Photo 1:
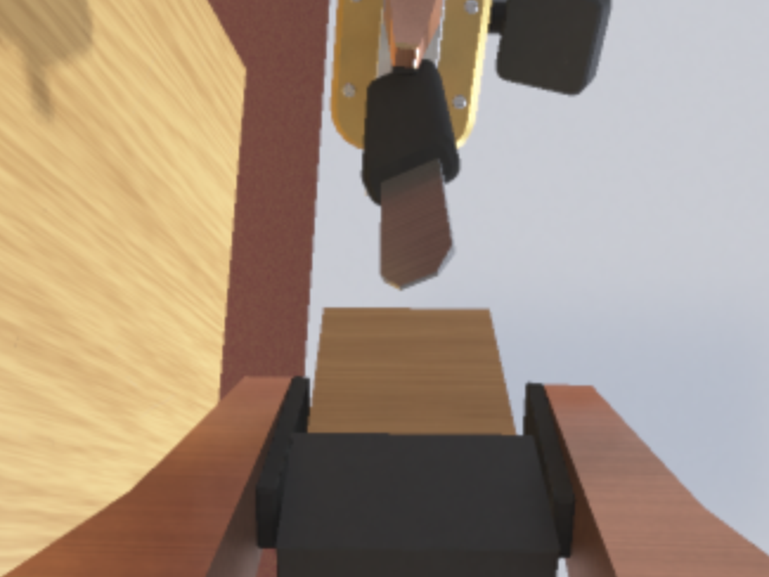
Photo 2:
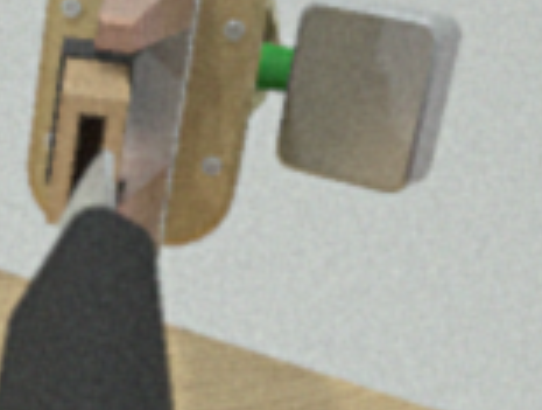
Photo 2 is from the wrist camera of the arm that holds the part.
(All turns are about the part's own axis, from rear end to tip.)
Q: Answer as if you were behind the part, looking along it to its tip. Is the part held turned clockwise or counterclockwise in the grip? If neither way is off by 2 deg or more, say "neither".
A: clockwise
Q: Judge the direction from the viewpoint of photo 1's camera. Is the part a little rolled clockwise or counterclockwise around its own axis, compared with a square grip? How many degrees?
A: 29 deg counterclockwise
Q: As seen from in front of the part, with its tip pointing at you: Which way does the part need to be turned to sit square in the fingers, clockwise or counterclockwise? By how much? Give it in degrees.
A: 29 deg clockwise
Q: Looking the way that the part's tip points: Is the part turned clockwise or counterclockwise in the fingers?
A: clockwise
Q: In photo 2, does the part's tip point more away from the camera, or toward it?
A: away
